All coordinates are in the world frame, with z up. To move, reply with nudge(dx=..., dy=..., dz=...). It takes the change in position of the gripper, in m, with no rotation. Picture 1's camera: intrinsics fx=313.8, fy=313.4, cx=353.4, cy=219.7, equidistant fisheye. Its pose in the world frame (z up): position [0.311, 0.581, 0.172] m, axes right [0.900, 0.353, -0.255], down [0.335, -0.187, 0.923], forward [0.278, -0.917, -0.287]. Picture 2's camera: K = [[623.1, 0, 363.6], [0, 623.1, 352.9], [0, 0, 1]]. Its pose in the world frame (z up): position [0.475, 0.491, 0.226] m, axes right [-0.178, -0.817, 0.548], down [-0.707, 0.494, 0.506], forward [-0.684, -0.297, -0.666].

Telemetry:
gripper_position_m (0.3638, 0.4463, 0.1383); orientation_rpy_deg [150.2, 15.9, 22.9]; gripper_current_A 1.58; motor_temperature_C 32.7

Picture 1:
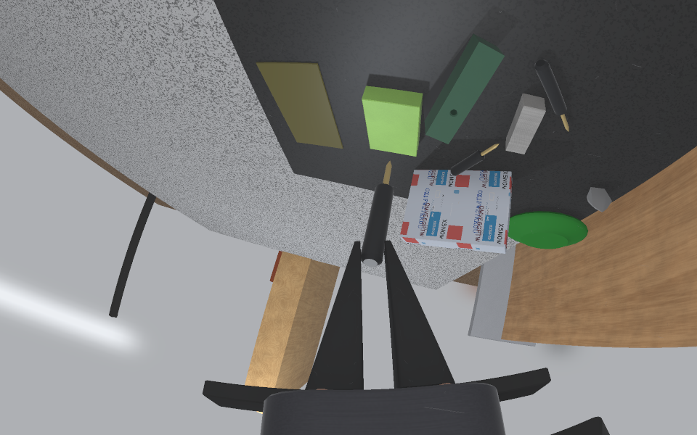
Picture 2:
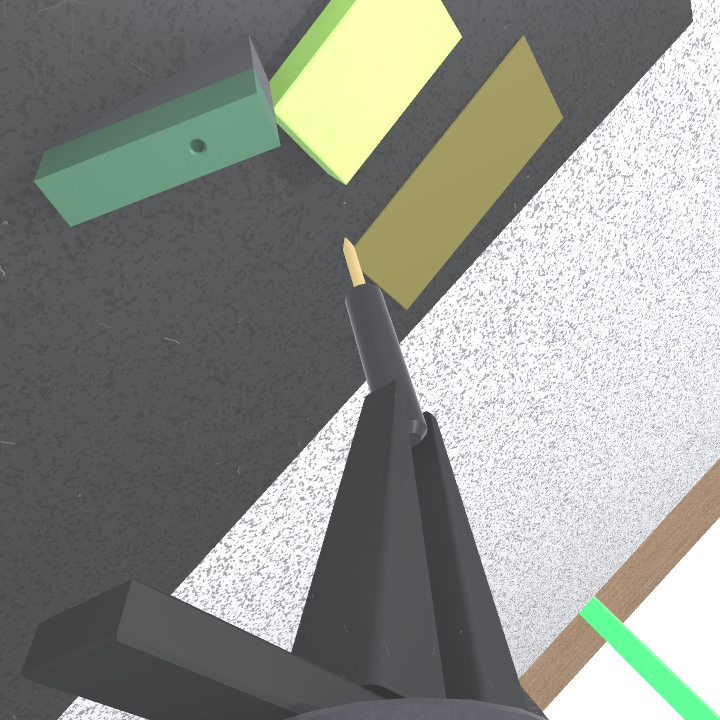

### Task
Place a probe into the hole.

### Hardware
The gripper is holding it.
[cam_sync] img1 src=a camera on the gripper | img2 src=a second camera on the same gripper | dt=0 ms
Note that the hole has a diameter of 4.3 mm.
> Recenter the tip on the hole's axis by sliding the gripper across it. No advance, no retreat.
nudge(dx=0.0250, dy=0.0346, dz=-0.0139)

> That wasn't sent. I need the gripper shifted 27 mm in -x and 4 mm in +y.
nudge(dx=-0.0270, dy=0.0040, dz=0.0000)
